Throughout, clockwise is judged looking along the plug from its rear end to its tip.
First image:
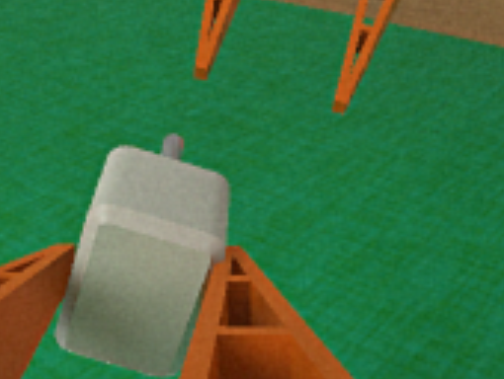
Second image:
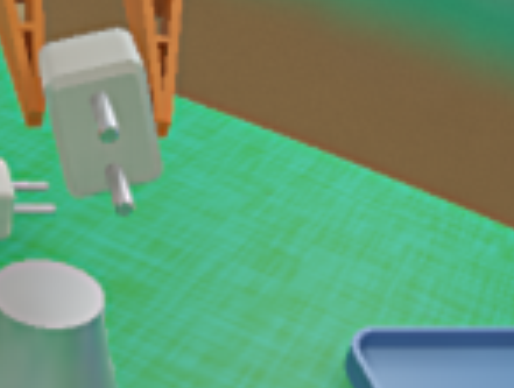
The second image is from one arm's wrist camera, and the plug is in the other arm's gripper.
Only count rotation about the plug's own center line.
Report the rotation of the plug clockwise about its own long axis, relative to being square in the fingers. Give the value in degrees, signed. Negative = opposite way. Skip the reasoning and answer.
+19

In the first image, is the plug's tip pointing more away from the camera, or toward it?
away

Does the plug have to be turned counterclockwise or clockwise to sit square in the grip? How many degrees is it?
counterclockwise, 19°
